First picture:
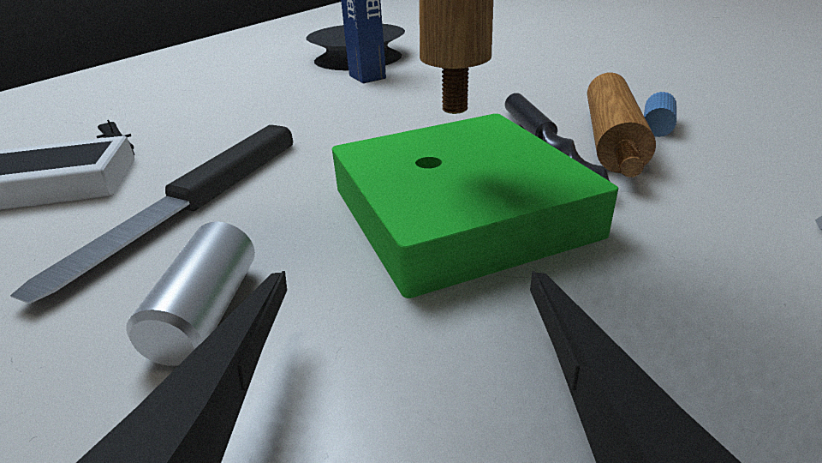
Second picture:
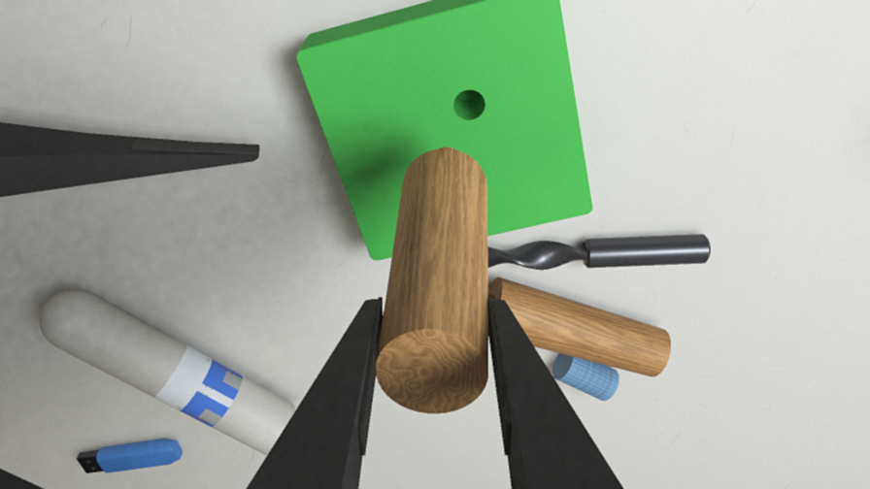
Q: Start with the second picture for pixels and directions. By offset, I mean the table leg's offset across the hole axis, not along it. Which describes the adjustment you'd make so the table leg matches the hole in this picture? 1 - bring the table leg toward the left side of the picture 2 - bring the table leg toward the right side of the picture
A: 2
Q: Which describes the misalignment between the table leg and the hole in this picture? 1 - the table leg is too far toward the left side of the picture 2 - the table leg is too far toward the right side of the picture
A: 1
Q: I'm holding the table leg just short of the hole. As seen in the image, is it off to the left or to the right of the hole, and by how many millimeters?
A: To the left, 9 mm
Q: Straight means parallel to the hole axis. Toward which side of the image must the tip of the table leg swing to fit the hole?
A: Left
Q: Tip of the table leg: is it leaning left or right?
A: Right.
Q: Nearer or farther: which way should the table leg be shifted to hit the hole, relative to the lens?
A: Nearer
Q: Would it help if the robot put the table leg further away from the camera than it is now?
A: No
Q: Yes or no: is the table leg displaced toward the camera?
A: No
